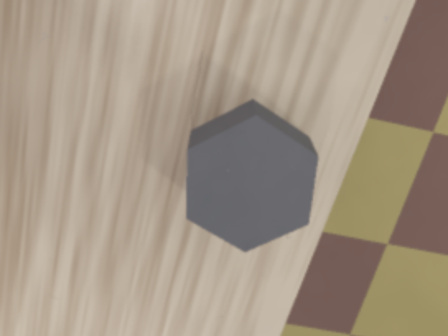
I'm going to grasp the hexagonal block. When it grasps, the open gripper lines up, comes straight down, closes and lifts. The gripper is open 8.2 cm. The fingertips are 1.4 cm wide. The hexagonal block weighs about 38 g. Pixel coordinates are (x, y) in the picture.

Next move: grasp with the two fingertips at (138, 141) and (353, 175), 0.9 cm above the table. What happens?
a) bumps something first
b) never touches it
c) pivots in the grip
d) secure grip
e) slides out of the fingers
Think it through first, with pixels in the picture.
Way in: clear.
The fingers overlap it by 1.4 cm from their tips.
Width at the pads: 4.6 cm
Once gripped, the pads press on it head-on.
Weight: about 38 g
Center of mass: (249, 176), 0.6 cm horizontally from the middle of where it's gripped
The pads can hold that.
Answer: d
